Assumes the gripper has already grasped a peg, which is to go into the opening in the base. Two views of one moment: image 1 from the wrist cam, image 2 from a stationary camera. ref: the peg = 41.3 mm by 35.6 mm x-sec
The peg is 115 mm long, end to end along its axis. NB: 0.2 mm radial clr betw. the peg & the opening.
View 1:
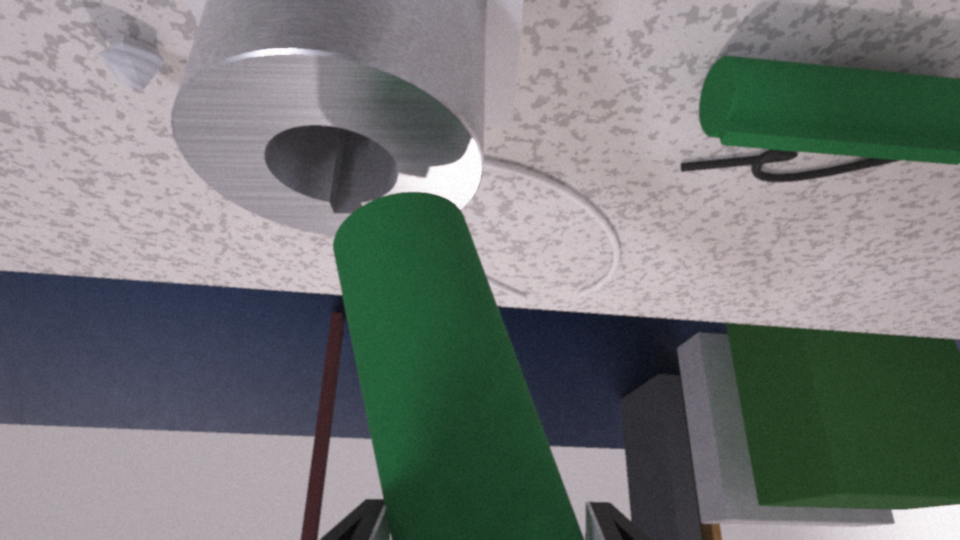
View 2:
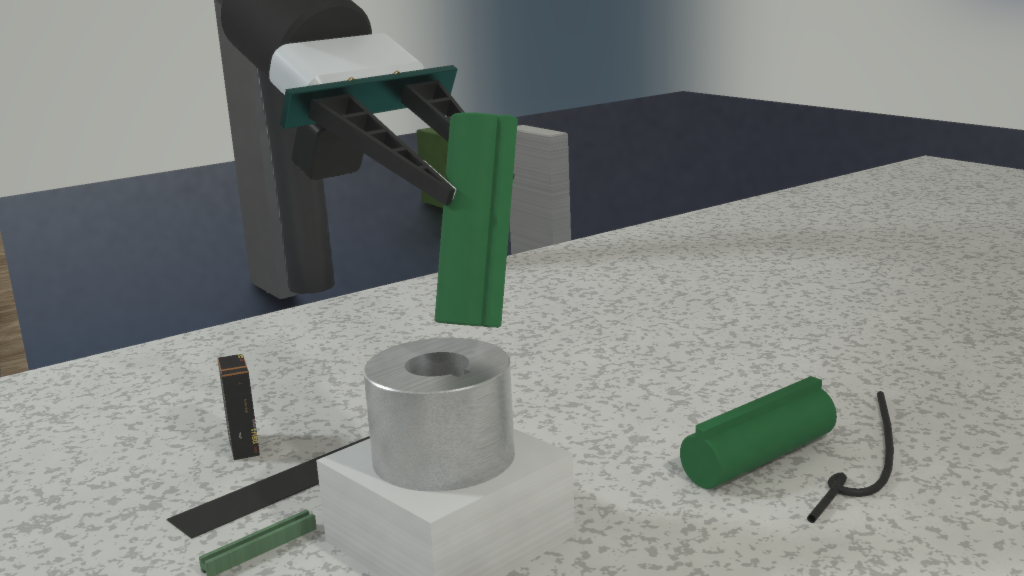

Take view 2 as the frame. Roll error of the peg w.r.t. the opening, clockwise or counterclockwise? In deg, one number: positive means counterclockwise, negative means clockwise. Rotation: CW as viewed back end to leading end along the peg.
+1

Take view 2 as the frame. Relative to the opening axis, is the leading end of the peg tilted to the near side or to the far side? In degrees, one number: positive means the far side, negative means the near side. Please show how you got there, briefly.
If it were straight, the peg would be seen about 70° from end-on
It's seen about 88° from end-on
Its back end leans 88 - 70 = 18° to the far side, so its leading end points to the near side
Answer: -18

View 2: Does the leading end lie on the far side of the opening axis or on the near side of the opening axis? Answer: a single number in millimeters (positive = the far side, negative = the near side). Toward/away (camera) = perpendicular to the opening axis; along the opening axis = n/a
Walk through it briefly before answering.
View 2: leading end at (466, 324), opening at (436, 363)
View 1: leading end at (400, 235), opening at (332, 168)
Let g be the gap along the axis, d the offset away from view 2's camera, and s the offset to the right in view 2
s ≈ 17.6 mm
In view 2 it looks 20.6 mm out along the axis: 0.93 g + 0.37 d - 0.01 s = 20.6
In view 1 it looks 14.3 mm out along the axis: 0.82 g - 0.53 d + 0.21 s = 14.3
Solving: g = 18.8 mm, d = 9.0 mm
Answer: +9.0

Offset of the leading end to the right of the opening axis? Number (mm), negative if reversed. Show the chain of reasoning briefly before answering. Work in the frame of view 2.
Leading end at (466, 324), opening at (436, 363)
Gap along the axis ≈ 18.6 mm
Pushed straight in, it lands at (468, 355)
Its miss has a component of 31.6 px right
Scale that way ≈ 1.79 px/mm
Offset = 31.6 / 1.79 = 17.7 mm
Answer: +17.7

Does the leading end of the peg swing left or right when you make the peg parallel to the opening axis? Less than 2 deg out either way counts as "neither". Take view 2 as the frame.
right

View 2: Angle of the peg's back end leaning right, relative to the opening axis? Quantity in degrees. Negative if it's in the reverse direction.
+8
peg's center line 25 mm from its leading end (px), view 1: (422, 313)
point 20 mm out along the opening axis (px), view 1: (323, 231)
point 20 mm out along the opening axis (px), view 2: (434, 329)
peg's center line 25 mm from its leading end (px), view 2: (469, 279)
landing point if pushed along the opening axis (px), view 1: (405, 177)

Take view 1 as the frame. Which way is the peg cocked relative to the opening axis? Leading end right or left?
left
